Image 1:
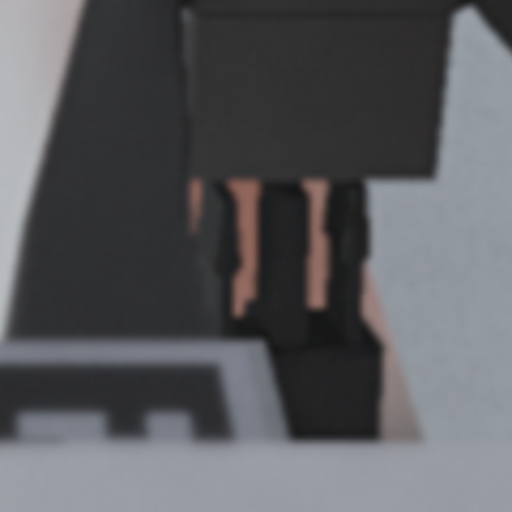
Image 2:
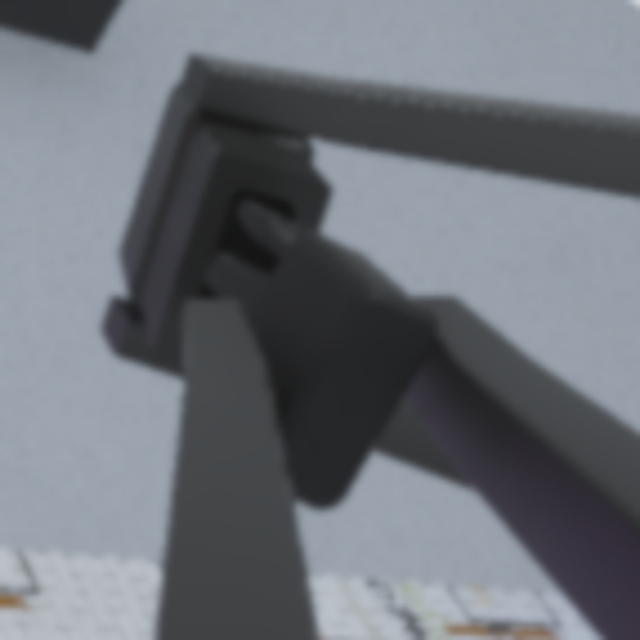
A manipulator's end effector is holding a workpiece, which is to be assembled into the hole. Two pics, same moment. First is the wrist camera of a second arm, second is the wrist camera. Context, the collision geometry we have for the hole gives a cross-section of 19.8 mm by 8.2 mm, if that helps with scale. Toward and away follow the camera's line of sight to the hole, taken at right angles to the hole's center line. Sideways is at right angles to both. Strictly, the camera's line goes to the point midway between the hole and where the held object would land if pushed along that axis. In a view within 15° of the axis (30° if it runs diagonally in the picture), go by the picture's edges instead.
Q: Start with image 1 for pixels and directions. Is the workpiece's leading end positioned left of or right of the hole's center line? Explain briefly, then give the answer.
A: Leading end at [284, 178], hole at [299, 138]
Gap along the axis ≈ 6.8 mm
Pushed straight in, it lands at [288, 126]
Its miss has a component of 11.5 px left
Scale that way ≈ 9.38 px/mm
Offset = 11.5 / 9.38 = 1.2 mm
Answer: left
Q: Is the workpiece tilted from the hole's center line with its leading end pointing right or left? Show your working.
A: Leading end at [284, 178]
20 mm back along its center line: [279, 343]
If it were straight, that would be at [274, 323]
The difference has a component of 6.2 px right
At about 8.96 px/mm, that's 6.2 / 8.96 = 0.7 mm
Its tail end leans asin(0.7 / 20) = 2° that way, so its leading end points left
Answer: left
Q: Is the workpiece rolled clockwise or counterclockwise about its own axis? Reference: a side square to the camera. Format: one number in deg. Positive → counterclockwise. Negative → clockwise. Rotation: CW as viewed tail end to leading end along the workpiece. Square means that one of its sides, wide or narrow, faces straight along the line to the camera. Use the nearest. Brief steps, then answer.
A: Across its leading end, its midline runs from [211, 184] to [356, 171]
Square to the camera, that would run from [208, 171] to [362, 184]
So it's rolled about 21° clockwise
Answer: -21
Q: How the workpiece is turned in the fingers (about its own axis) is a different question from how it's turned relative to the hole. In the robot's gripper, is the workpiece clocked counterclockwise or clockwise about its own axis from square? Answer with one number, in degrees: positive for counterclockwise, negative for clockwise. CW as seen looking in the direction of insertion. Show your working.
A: Across its leading end, its midline runs from [211, 184] to [356, 171]
Square in the fingers, that would run from [209, 167] to [362, 189]
So it's rolled about 29° clockwise
Answer: -29
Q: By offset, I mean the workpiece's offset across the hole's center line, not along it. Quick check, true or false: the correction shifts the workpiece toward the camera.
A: True
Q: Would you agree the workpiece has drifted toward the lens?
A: No
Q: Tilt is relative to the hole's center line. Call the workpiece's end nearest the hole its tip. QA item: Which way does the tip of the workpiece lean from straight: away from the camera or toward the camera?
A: The tip leans 10° away from the camera.
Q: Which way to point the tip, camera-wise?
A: Toward the camera.
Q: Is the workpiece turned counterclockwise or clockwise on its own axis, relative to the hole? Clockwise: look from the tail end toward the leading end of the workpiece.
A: clockwise
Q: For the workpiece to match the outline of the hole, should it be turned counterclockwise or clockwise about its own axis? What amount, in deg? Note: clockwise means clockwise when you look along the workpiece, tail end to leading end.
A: 11° counterclockwise
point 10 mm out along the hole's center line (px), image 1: [293, 214]
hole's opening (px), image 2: [242, 270]
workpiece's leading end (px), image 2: [235, 275]
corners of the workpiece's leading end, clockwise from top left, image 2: [243, 200], [294, 225], [226, 348], [175, 325]
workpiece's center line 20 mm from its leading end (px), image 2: [290, 336]
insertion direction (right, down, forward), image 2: [0.00, -0.18, 0.98]
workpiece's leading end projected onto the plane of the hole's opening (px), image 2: [227, 259]
